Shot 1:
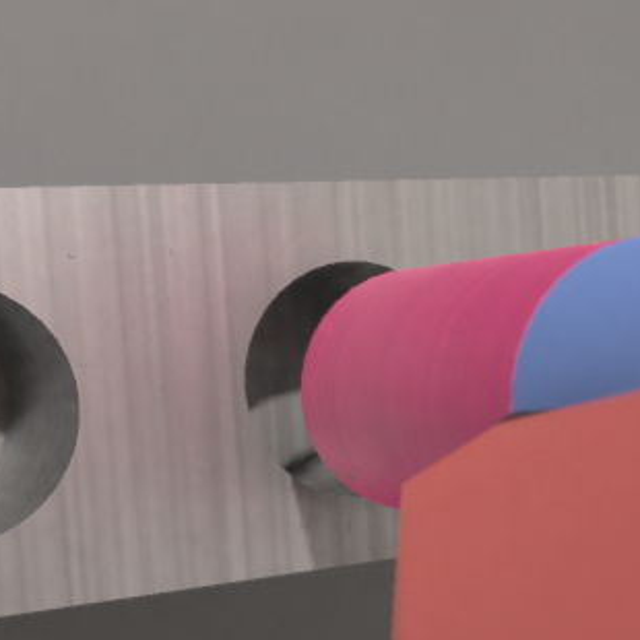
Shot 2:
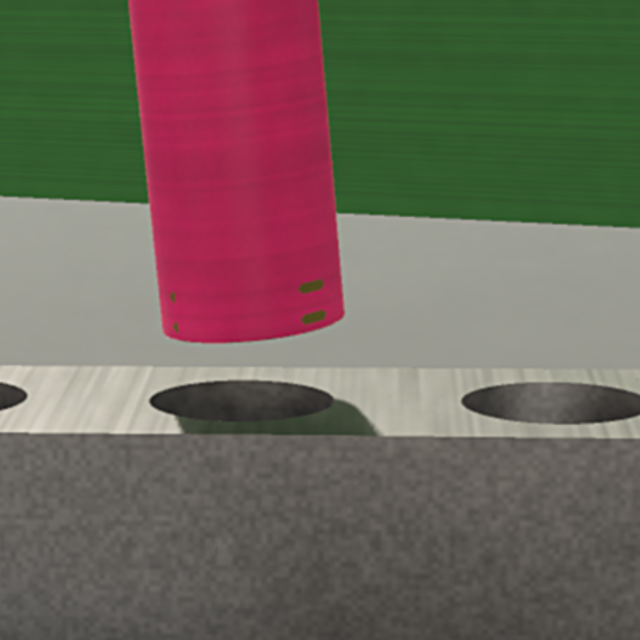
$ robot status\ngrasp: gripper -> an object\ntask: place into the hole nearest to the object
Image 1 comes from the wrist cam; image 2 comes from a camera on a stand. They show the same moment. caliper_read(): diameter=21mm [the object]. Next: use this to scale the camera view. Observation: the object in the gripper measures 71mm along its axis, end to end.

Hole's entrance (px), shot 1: (357, 378)
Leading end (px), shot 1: (416, 389)
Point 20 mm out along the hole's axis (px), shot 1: (457, 379)
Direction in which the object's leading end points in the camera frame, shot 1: [-0.44, -0.01, 0.90]
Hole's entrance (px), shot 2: (241, 400)
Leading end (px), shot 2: (253, 325)
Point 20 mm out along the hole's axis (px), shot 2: (240, 229)
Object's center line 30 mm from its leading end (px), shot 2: (228, 63)
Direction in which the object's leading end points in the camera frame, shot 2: [0.11, 0.97, 0.23]
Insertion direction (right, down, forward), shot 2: [0.02, 0.97, 0.24]
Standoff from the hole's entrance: 9 mm
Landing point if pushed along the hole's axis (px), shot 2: (253, 402)
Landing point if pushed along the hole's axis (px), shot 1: (373, 388)
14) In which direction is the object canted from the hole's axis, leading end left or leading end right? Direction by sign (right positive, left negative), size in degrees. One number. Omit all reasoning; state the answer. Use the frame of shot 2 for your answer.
5
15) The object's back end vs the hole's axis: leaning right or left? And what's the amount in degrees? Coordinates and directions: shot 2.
Left, 5 degrees
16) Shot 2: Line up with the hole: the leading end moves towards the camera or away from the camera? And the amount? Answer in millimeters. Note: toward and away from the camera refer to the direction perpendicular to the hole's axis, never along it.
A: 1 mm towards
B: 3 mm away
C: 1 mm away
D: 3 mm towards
C
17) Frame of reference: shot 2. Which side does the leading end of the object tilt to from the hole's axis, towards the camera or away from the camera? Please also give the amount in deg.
0 degrees
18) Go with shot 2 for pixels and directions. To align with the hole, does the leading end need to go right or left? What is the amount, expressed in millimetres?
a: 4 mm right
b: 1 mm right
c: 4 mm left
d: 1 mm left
d
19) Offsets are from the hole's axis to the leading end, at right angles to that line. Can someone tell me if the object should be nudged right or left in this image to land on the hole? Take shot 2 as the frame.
It should be nudged left.
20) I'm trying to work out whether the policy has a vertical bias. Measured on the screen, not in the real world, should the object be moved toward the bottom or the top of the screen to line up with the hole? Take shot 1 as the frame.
Top
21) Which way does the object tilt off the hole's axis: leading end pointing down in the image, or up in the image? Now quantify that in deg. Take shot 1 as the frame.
0 degrees
